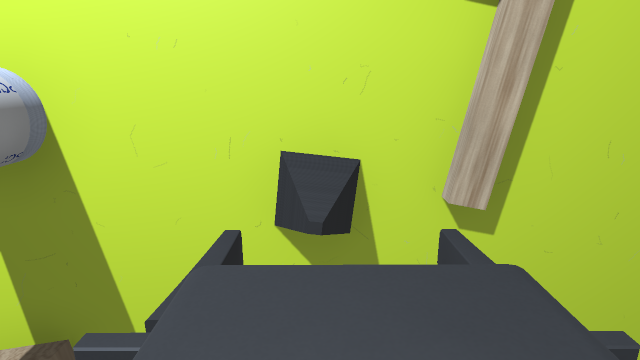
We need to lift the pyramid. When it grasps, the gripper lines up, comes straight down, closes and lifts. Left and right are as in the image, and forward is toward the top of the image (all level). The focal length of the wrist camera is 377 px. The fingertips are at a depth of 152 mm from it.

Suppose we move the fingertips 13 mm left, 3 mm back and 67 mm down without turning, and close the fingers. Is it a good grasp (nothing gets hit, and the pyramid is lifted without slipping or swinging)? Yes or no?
Yes

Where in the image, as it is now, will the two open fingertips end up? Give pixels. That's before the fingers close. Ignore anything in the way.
(242, 202) and (379, 201)
